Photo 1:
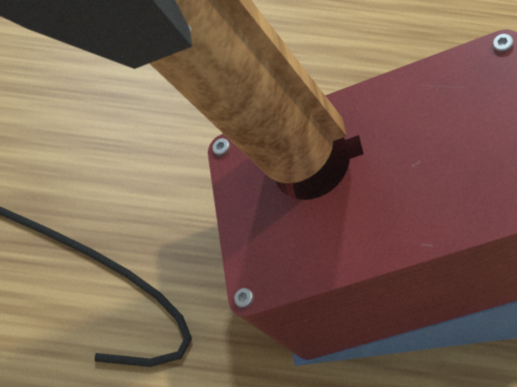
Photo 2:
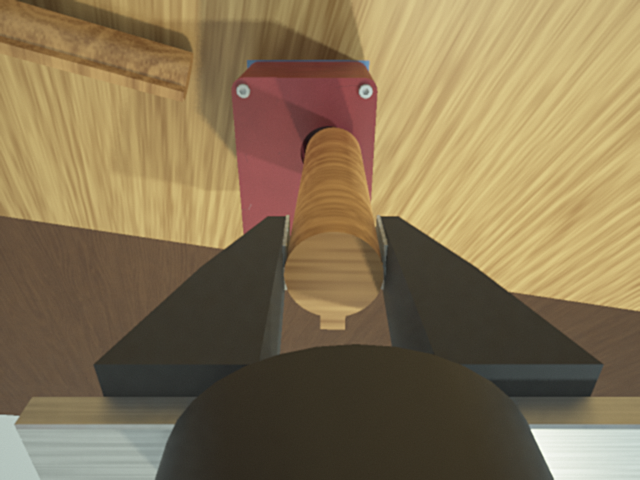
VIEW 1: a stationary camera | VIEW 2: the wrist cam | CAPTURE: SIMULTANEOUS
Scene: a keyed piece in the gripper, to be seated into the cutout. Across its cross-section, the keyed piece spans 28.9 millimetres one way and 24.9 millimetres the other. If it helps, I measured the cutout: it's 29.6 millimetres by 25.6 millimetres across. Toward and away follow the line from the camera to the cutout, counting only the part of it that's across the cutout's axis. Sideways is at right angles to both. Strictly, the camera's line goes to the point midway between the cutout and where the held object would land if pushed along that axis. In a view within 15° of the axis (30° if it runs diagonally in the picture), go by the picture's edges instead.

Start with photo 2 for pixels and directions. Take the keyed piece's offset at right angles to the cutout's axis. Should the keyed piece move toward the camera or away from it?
away

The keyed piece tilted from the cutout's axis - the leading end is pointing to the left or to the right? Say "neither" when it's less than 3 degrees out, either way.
neither

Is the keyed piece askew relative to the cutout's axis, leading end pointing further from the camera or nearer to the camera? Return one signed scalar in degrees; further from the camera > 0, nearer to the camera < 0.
2

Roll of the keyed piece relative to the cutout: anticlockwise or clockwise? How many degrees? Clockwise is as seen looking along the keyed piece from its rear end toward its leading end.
0 degrees
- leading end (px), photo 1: (294, 145)
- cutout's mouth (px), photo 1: (310, 162)
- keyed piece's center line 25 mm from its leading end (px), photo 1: (260, 108)
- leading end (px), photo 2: (333, 154)
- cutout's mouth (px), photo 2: (327, 153)
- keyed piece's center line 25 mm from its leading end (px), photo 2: (333, 172)
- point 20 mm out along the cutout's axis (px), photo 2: (327, 167)
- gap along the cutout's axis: 8.1 mm
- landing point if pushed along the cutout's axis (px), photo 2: (332, 149)
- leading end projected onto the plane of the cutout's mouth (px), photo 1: (304, 157)

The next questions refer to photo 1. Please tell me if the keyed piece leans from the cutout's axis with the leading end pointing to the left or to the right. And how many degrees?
2 degrees right

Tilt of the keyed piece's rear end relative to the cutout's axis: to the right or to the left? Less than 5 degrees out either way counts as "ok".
ok
